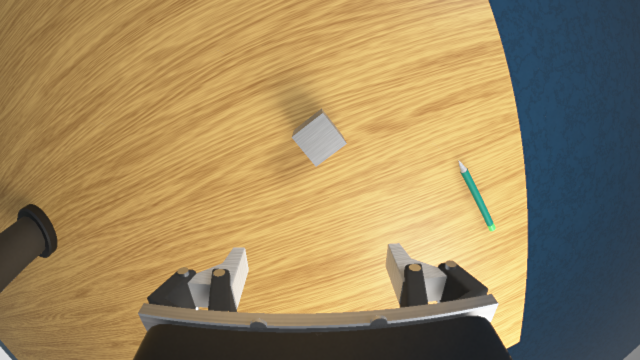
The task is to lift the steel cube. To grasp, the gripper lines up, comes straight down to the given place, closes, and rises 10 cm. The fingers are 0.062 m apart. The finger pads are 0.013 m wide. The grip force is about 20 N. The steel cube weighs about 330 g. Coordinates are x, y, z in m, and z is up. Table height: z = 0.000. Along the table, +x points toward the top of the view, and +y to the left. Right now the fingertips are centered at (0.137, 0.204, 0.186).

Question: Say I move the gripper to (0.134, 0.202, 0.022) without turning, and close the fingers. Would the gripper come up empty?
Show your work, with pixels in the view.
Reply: Open fingertips: (283, 160) and (348, 158)
Their height above the table: 0.022 m
Way in: clear.
The fingers overlap it by 0.013 m from their tips.
They meet a corner or a slope.
That's too steep for friction to hold.
Answer: Yes

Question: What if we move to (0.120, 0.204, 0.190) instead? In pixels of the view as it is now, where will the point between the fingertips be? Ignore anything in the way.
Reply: (317, 294)

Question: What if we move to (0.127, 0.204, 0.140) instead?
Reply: (315, 228)

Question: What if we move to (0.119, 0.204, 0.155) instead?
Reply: (316, 253)

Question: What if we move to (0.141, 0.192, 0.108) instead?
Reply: (332, 185)

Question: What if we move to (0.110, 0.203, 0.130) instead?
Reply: (316, 242)

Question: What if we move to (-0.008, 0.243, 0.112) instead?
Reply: (274, 338)
